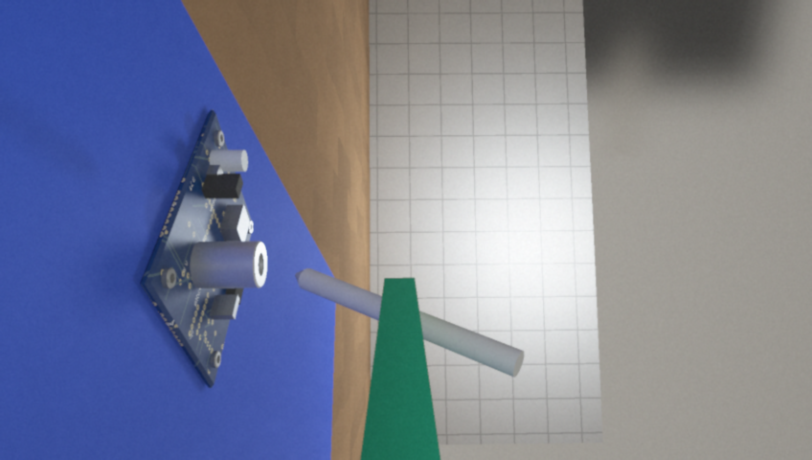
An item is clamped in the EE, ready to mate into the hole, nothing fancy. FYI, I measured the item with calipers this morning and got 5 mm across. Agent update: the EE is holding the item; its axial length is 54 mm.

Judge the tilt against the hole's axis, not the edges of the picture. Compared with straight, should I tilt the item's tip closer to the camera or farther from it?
Closer to the camera.
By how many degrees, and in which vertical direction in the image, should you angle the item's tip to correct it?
17° down
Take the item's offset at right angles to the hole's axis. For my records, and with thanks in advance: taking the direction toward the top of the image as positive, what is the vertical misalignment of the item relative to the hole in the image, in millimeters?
-3 mm
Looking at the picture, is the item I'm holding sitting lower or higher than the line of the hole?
lower
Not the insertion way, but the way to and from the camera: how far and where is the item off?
11 mm too close to the camera
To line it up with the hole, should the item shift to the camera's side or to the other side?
the other side
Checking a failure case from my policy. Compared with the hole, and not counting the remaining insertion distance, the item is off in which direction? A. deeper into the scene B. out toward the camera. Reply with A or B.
B
